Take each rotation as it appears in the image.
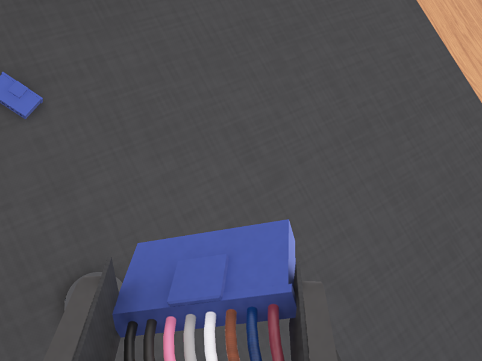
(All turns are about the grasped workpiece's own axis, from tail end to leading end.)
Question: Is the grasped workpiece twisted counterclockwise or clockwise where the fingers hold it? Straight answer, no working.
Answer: Counterclockwise

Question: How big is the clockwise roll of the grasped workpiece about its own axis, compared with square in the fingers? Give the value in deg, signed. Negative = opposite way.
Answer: -16

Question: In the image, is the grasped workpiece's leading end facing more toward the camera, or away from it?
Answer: Away
